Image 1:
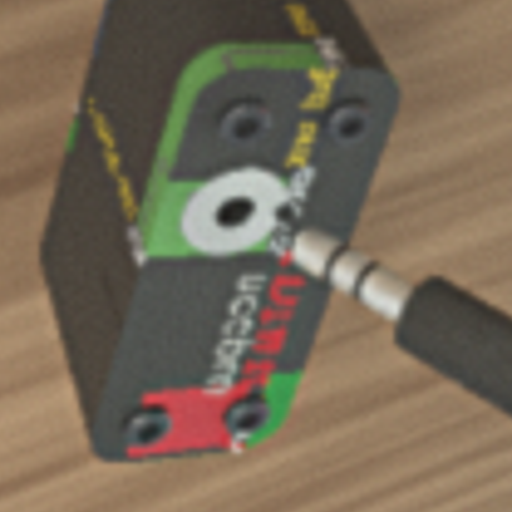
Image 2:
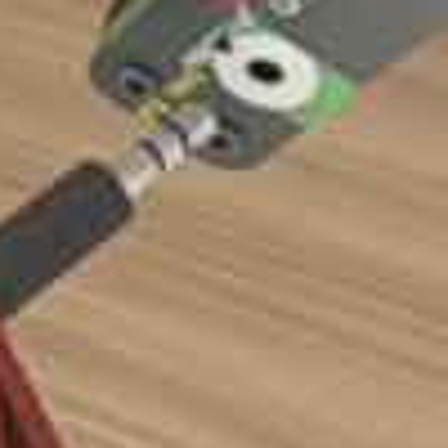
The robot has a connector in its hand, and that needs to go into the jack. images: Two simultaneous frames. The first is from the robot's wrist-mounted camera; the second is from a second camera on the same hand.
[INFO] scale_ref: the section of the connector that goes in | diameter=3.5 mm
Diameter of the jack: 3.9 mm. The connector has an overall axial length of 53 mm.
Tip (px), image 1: [303, 243]
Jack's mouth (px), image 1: [234, 212]
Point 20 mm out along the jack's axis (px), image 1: [302, 371]
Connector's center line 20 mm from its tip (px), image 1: [475, 344]
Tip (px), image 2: [204, 115]
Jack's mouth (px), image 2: [265, 71]
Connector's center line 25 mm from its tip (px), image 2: [21, 256]
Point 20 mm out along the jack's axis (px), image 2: [224, 226]
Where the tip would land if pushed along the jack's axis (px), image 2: [220, 62]
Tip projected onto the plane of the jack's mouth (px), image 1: [278, 190]
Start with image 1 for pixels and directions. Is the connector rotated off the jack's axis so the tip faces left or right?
Left
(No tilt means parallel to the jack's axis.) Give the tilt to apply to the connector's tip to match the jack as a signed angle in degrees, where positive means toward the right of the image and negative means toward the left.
+27°
